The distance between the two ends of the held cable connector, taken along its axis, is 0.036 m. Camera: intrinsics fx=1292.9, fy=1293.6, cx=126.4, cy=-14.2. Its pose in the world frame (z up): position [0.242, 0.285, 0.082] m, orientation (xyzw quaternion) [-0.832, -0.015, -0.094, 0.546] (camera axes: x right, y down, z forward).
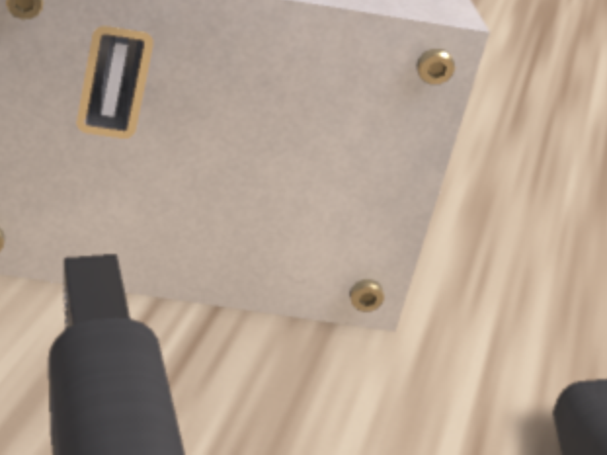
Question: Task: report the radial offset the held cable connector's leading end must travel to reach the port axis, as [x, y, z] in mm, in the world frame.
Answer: [1.5, -0.1, 2.2]
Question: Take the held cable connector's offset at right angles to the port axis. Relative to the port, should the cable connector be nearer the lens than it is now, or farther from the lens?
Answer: Nearer
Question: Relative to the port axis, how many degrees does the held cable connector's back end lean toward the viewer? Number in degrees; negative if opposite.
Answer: -1
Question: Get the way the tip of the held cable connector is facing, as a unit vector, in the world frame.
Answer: [-0.06, 1.00, 0.01]
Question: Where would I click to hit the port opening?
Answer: [114, 83]
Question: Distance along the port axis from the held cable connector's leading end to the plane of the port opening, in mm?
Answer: 43 mm
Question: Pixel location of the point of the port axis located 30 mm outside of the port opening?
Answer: [111, 216]
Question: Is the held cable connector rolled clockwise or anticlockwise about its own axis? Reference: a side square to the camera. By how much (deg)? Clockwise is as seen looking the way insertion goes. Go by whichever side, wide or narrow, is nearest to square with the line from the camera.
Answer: Clockwise, 7°
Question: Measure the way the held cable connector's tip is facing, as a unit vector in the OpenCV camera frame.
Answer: [-0.13, -0.42, 0.90]
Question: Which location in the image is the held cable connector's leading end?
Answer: [90, 308]
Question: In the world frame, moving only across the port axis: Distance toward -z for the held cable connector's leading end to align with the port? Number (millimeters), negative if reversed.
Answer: -2
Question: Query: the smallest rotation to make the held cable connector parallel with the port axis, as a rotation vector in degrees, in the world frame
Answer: [0, 0, -8]
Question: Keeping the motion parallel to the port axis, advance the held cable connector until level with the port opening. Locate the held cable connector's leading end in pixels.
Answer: [99, 97]
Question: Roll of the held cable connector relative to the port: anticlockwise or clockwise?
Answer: Anticlockwise
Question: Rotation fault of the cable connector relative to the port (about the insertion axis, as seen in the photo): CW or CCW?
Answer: CCW
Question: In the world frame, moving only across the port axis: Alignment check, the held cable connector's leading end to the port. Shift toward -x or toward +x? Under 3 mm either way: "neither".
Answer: neither
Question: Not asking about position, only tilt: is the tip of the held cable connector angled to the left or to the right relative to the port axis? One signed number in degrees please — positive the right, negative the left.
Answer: -8
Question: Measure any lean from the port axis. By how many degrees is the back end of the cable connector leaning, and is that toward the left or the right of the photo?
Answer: 8°, toward the right.
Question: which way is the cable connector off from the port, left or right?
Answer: left
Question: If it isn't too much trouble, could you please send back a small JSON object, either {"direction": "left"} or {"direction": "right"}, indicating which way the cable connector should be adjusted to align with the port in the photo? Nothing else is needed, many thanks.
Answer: {"direction": "right"}
